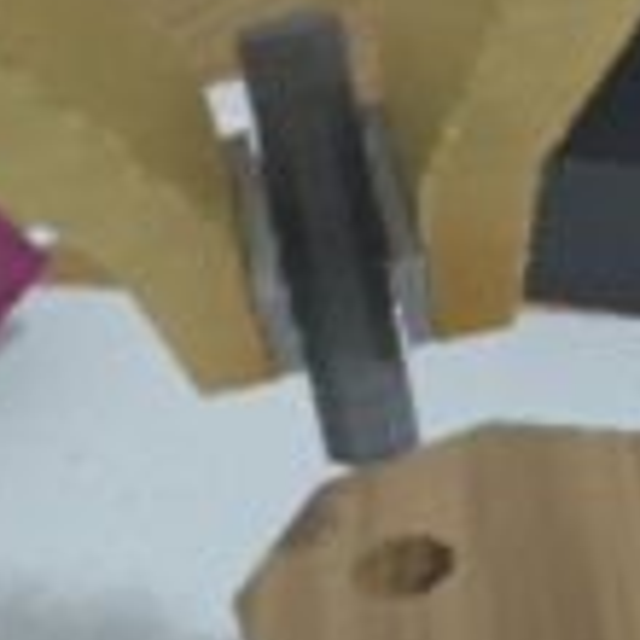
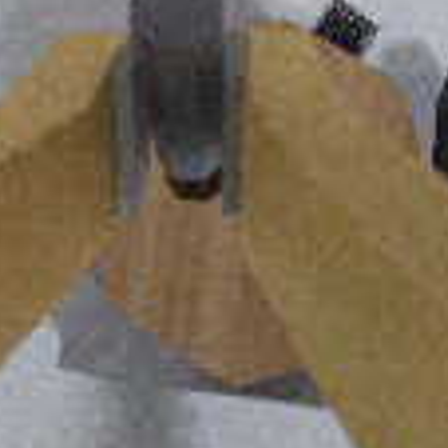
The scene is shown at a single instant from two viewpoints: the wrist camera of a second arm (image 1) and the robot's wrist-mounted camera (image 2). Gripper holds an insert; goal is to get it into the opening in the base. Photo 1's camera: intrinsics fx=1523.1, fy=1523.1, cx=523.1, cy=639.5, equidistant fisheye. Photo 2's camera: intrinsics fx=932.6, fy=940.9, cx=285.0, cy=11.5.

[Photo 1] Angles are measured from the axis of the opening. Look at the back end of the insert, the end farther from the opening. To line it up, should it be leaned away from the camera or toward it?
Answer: Toward it
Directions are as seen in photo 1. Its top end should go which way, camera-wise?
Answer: Toward the camera.
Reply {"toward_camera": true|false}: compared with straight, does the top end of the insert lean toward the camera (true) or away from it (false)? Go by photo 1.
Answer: {"toward_camera": false}
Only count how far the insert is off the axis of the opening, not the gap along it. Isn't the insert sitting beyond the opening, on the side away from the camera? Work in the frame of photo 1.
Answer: No
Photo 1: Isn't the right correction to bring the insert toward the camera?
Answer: No
